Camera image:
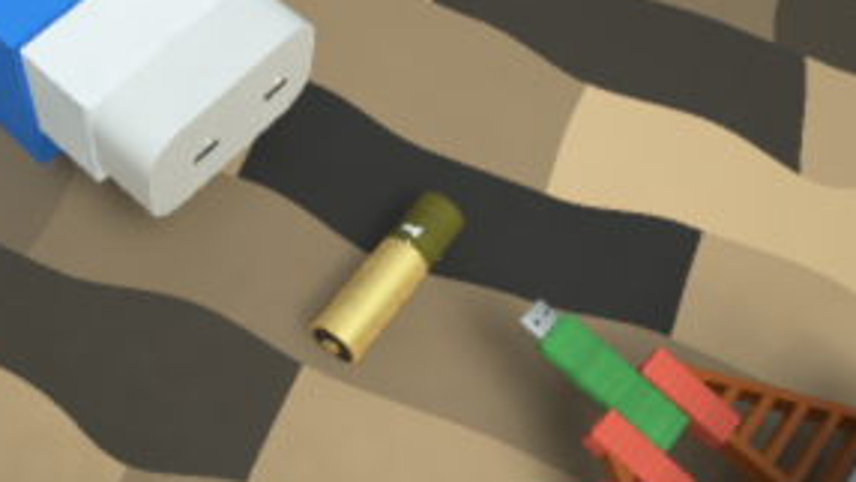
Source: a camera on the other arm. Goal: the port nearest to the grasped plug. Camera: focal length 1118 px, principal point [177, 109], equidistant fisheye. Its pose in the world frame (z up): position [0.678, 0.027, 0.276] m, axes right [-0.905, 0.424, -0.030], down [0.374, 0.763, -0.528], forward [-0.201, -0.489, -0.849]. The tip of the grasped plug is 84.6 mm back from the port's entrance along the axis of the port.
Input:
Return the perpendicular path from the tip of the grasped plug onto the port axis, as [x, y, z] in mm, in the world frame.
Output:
[-2.9, -1.0, 0.8]
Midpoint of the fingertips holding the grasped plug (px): [620, 393]

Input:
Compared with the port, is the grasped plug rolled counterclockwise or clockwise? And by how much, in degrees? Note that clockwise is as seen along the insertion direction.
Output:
Hard to tell from this view: somewhere between 12.0° clockwise and 28.0° counterclockwise. A closer look or another angle would help.
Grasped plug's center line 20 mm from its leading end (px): [591, 365]

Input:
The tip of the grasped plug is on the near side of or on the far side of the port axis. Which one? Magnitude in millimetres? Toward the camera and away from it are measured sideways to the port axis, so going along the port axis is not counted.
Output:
Unclear from this view: somewhere between 6 mm to the near side and 4 mm to the far side. I'd look again from closer, or from another side.
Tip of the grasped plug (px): [528, 310]

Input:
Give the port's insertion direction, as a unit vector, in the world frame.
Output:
[0.34, -0.94, 0.00]

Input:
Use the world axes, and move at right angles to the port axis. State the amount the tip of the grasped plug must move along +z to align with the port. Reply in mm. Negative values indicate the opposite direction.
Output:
1

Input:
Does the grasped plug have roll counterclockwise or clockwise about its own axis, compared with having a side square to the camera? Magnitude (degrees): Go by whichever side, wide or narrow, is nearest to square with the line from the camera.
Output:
Can't tell exactly from this view: probably between 55.0° clockwise and 15.0° clockwise. I'd look again from closer, or from another side.

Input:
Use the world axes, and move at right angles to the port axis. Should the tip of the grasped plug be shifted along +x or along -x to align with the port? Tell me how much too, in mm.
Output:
3 mm -x

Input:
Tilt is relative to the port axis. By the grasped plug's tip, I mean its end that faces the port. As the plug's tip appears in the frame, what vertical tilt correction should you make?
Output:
Tip tilted down

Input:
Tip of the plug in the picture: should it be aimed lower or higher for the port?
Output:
lower
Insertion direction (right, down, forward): [-0.70, -0.59, 0.39]
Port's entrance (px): [275, 89]
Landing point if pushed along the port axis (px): [267, 98]
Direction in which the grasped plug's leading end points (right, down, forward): [-0.69, -0.61, 0.38]
